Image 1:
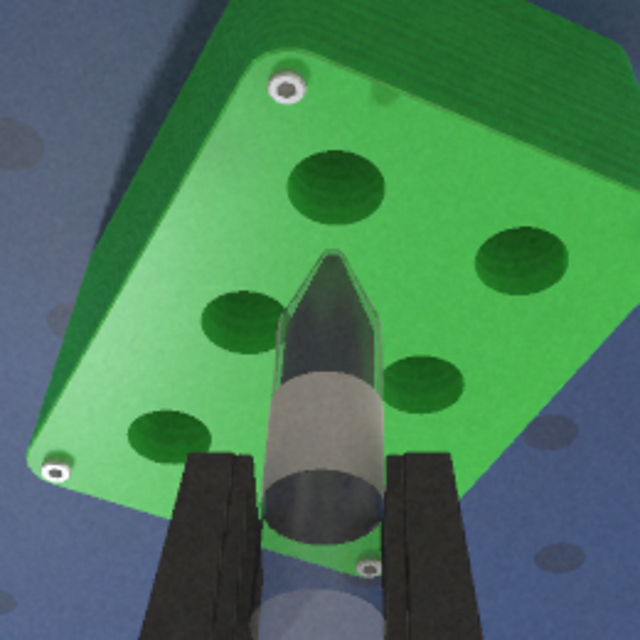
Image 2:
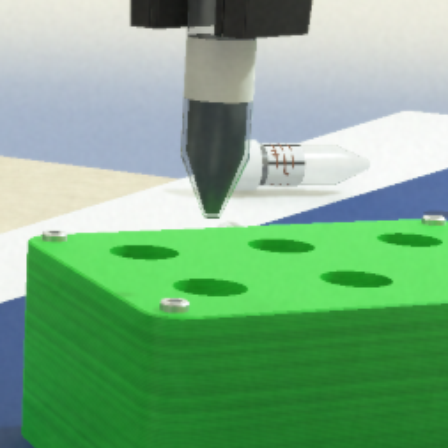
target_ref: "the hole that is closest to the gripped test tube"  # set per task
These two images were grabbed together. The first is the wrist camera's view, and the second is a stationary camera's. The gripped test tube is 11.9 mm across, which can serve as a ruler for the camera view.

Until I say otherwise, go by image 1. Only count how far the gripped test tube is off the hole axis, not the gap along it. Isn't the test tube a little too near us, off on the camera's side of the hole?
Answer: Yes
